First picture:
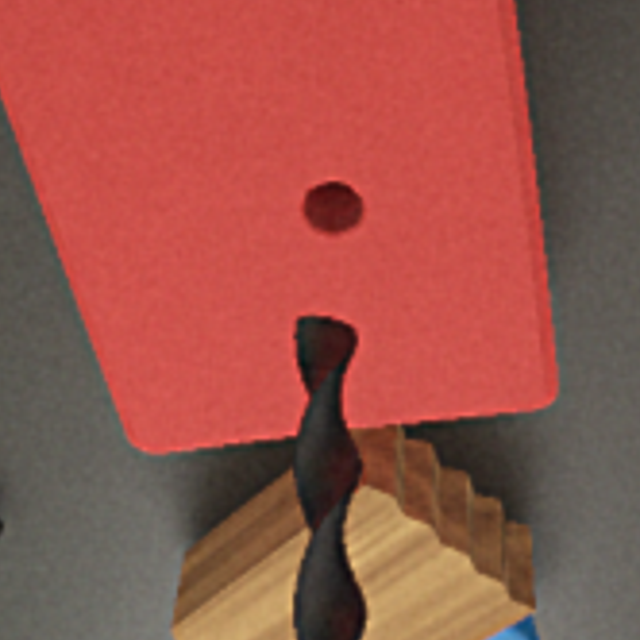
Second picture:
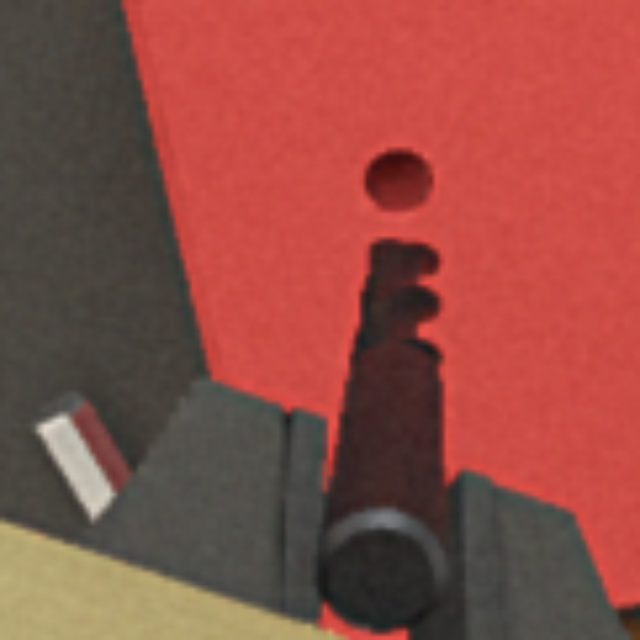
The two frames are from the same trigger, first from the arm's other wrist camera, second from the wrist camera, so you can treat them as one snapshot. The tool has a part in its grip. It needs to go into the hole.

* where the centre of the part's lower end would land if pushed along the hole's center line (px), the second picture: (393, 170)
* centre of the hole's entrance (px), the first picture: (333, 208)
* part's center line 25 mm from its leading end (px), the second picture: (398, 339)

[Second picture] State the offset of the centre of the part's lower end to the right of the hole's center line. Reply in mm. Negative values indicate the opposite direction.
-0.3
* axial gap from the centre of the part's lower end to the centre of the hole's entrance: 19.0 mm
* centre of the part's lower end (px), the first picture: (326, 326)
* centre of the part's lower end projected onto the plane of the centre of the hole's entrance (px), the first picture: (337, 218)
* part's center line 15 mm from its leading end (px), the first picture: (328, 459)
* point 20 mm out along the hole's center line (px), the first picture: (320, 322)

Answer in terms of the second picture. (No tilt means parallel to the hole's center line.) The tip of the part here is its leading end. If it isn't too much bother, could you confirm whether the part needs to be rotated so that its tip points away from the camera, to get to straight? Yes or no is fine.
No

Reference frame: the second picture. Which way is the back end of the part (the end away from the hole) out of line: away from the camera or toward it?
Toward it

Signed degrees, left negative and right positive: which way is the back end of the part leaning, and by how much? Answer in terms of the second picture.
-2°
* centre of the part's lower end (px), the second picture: (404, 257)
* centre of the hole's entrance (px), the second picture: (398, 183)

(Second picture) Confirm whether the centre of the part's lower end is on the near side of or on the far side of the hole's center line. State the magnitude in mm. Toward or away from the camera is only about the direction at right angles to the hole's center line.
1.2 mm to the near side

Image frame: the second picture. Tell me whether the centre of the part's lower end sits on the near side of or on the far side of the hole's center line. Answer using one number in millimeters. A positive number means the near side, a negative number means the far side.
1.2
